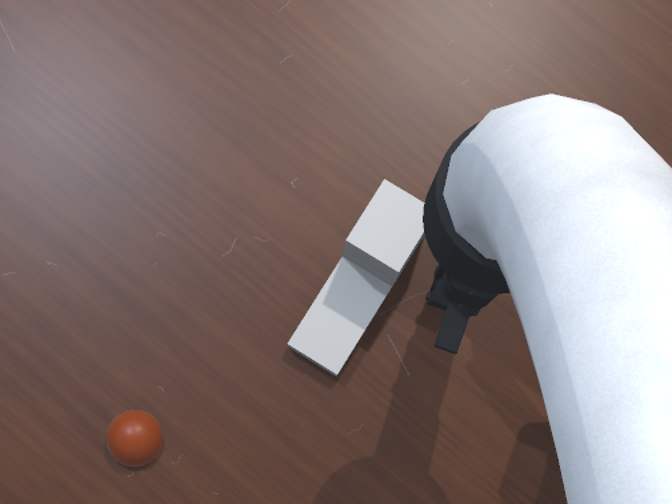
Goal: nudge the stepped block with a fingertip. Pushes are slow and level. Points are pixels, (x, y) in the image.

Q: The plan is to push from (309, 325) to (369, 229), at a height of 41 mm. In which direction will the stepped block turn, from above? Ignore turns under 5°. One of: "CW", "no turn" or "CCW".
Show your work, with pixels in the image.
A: In the image, it goes mostly up.
The center of mass is at (375, 256). Projected to the push's height, it's at (377, 249).
The push's line passes left of the center of mass.
Pushing up, left of the center of mass, turns it clockwise.
Answer: CW
